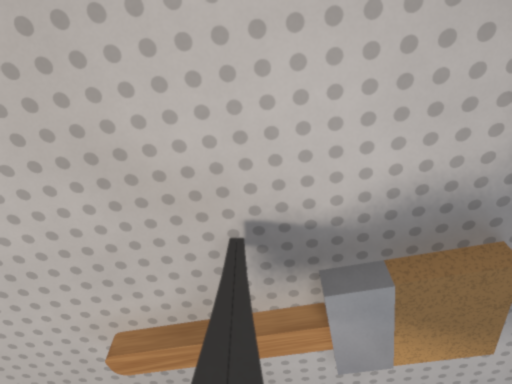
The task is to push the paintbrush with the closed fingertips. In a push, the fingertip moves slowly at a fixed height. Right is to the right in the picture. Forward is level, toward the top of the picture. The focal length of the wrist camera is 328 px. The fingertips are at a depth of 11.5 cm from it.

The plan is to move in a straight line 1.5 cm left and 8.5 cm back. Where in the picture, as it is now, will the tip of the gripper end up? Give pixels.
[213, 370]

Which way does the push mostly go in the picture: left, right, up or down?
down

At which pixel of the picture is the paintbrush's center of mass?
[340, 324]

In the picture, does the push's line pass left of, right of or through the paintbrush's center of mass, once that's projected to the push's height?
Left of it

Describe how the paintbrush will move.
It slides, and turns counterclockwise by about 20° (seen from above).

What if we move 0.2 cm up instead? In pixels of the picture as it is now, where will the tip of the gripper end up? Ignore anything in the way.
[237, 252]

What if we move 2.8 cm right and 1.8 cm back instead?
[313, 281]
